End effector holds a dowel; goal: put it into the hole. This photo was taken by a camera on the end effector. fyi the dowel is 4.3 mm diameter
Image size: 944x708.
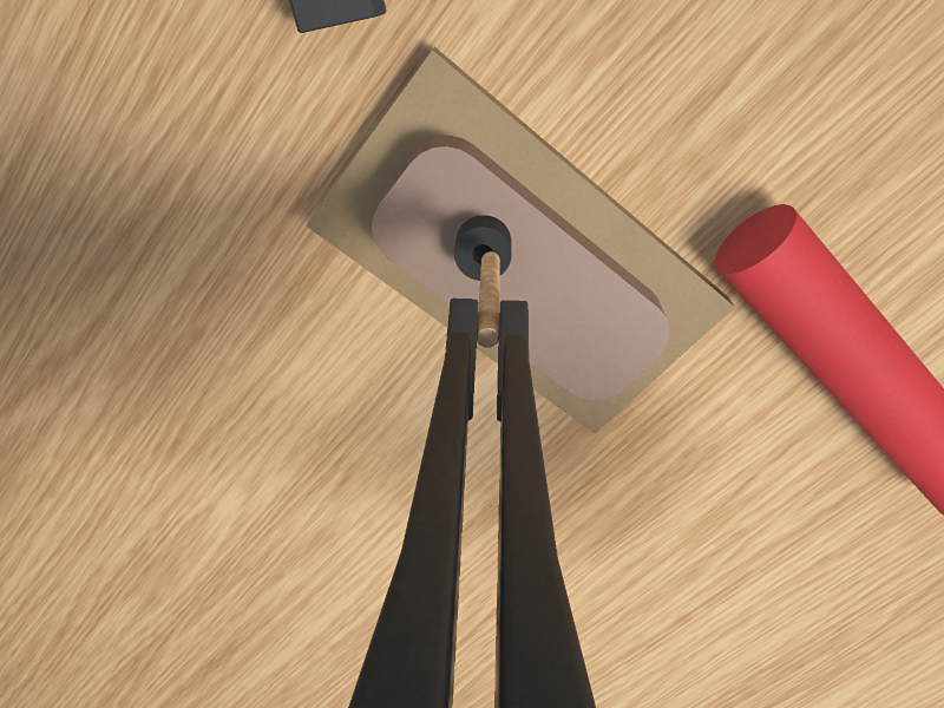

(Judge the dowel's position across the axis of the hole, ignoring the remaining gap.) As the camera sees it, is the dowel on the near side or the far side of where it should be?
the near side

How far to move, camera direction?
1.9 mm away from the camera.

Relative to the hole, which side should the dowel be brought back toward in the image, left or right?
Left
